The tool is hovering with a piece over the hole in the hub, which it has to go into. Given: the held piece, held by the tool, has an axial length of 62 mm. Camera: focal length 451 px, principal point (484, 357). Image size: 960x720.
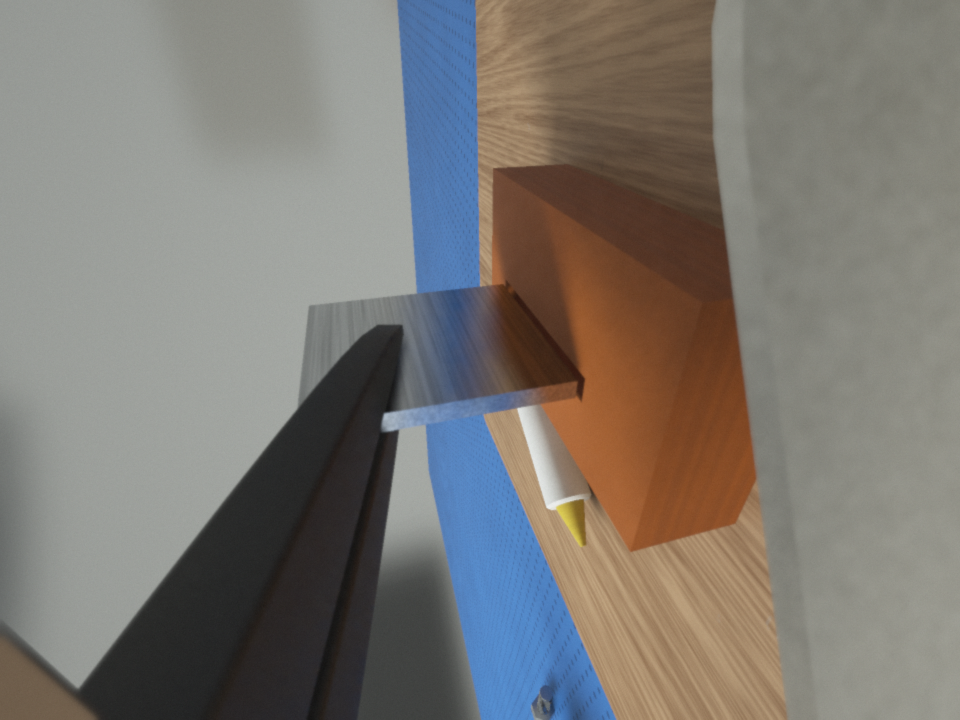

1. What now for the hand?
It's lined up and straight, so slide it straight in.

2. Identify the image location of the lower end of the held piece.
(533, 331)

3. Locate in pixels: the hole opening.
(537, 330)

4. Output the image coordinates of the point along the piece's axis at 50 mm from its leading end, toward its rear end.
(353, 356)

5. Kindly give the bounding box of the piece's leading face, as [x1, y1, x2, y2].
[503, 283, 578, 397]

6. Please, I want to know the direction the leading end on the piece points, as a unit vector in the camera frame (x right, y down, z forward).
[0.96, -0.14, 0.22]

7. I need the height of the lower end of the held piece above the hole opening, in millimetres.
1.1 mm

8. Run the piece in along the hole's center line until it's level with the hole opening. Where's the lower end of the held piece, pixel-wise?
(537, 330)

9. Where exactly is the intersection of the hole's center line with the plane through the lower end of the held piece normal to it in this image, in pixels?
(533, 330)
